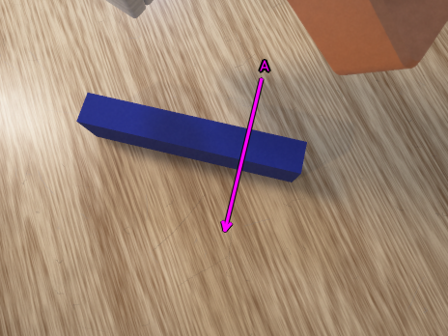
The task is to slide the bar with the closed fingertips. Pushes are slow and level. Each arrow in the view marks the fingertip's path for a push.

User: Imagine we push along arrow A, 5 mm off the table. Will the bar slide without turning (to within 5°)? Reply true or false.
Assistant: false
